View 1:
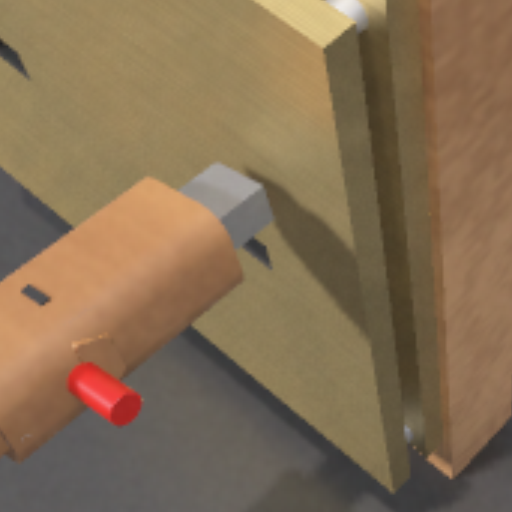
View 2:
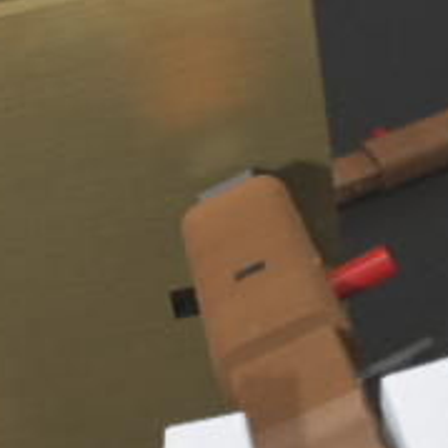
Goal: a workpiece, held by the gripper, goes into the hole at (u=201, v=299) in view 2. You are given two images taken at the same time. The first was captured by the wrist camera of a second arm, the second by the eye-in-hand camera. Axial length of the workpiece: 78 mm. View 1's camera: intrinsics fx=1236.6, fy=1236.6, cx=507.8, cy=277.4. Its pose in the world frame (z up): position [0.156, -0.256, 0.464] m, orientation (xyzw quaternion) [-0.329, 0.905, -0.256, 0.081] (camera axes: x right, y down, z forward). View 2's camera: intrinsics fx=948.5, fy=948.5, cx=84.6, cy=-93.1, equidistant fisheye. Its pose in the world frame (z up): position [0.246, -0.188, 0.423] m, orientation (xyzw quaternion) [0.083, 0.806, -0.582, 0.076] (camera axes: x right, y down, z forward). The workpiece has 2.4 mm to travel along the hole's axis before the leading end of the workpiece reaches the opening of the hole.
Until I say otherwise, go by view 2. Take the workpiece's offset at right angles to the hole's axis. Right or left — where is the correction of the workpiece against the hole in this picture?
Left

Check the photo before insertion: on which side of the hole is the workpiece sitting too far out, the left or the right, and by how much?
The right, 8.7 mm

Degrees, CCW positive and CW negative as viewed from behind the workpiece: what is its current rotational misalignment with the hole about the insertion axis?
15°

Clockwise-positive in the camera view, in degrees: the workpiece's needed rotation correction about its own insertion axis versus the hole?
15°

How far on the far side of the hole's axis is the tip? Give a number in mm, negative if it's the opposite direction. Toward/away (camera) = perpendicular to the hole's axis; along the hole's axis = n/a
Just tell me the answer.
-22.3

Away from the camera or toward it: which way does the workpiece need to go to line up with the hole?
away

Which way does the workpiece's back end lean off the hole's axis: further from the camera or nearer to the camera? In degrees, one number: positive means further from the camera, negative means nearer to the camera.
-6

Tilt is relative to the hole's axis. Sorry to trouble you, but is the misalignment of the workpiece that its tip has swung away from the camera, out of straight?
Yes
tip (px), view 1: (246, 190)
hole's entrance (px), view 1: (245, 240)
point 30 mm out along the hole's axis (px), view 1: (85, 380)
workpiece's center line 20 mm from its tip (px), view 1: (123, 283)
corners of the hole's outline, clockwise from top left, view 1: (216, 208), (266, 246), (273, 272), (225, 234)
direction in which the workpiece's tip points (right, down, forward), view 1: [0.63, -0.60, 0.50]
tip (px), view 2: (230, 195)
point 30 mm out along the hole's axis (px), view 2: (229, 430)
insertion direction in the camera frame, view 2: [-0.04, -0.31, 0.95]
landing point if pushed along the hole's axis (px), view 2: (228, 186)
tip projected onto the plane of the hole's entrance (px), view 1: (259, 178)

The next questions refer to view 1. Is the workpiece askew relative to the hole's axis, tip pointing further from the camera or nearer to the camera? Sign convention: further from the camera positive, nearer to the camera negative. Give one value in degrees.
+6
